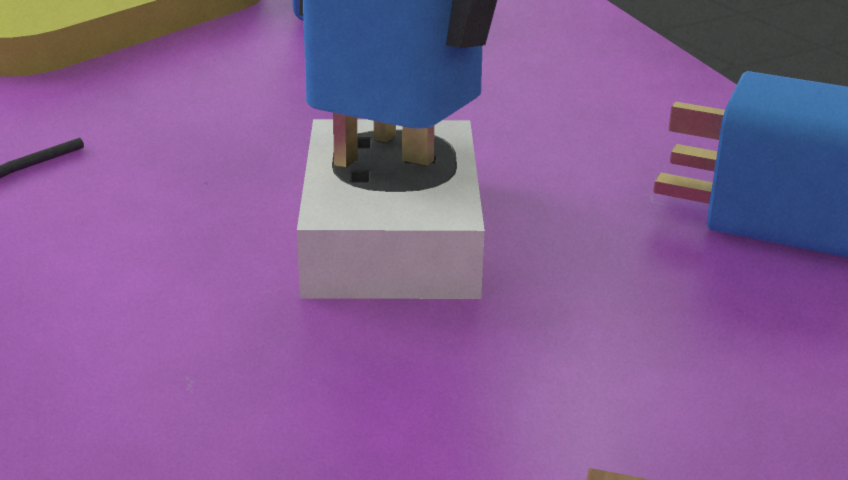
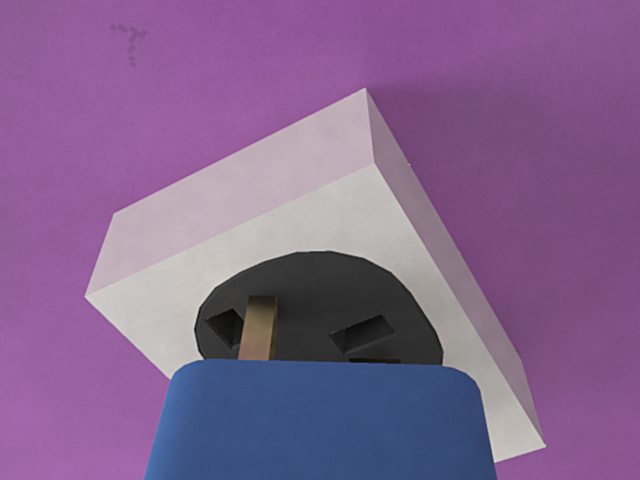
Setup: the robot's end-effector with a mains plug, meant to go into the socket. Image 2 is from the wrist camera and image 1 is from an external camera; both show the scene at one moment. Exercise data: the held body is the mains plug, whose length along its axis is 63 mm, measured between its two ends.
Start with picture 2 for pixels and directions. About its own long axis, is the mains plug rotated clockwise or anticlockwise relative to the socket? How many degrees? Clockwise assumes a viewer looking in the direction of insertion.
Clockwise, 29°

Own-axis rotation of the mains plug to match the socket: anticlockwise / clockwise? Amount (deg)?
Anticlockwise, 29°

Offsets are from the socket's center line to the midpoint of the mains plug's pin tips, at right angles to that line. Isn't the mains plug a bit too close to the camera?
No

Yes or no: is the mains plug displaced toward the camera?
No

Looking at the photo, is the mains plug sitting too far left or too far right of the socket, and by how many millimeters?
Too far right, 0.8 mm

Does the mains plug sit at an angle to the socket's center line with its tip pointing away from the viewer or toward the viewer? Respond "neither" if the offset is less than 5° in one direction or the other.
neither

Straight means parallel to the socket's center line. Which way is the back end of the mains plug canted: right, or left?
It's canted left.

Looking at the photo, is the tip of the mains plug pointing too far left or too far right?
It's pointing too far right.
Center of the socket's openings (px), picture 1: (394, 159)
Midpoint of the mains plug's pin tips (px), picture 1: (394, 157)
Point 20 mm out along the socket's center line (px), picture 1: (395, 94)
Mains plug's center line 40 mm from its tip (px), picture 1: (394, 19)
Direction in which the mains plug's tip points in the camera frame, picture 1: [-0.01, 0.90, 0.43]
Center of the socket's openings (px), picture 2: (321, 351)
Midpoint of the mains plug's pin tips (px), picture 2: (326, 364)
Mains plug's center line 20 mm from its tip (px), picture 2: (322, 468)
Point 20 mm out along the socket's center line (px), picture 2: (321, 459)
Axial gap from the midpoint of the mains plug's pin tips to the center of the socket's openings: 1.4 mm
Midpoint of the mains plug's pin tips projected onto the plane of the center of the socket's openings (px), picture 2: (326, 357)
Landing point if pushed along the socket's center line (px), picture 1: (394, 161)
